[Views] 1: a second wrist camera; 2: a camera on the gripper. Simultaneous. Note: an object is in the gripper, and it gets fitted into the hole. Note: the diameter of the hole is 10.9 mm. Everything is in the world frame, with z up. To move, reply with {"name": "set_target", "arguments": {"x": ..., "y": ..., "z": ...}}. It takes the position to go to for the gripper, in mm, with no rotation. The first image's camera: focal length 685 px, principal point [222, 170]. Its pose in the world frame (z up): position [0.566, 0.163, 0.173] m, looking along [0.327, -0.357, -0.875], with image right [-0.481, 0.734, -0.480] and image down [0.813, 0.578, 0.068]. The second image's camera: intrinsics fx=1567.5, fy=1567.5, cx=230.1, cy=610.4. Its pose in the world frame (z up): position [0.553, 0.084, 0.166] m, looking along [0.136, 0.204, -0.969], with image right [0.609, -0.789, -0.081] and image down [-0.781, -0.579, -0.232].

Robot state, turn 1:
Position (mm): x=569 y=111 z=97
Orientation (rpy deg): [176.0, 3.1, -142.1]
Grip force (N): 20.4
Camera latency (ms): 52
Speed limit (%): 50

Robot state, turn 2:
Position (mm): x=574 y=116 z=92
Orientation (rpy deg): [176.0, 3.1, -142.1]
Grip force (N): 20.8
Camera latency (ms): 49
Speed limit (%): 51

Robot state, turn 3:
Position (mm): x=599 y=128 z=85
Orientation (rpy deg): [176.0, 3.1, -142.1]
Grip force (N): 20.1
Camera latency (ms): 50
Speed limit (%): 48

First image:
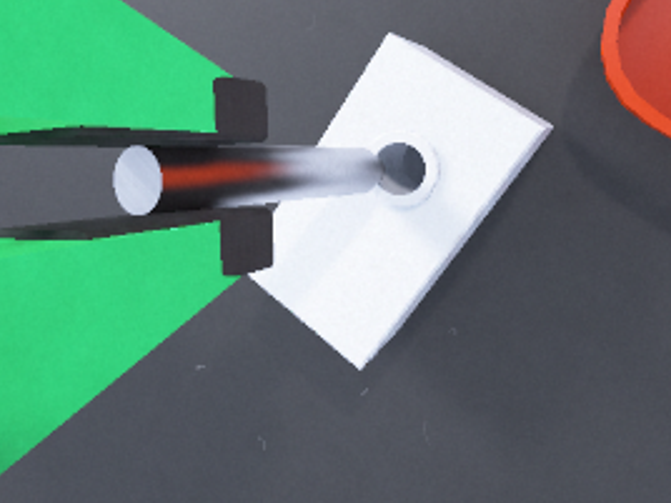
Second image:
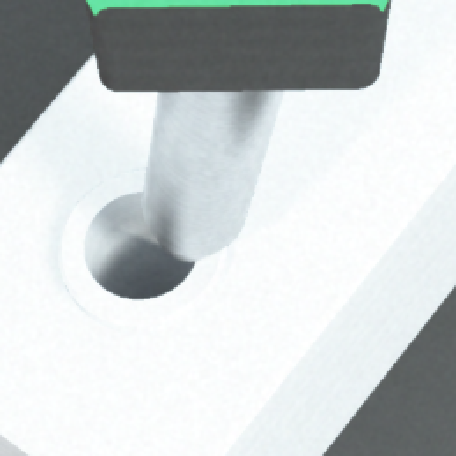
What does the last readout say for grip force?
20.1 N
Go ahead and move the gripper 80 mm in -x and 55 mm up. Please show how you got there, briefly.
Now at x=599 y=128 z=85
Move by x=-80 y=0 z=55
x: 599 - 80 = 519
y: 128 + 0 = 128
z: 85 + 55 = 140
=> {"name": "set_target", "arguments": {"x": 519, "y": 128, "z": 140}}
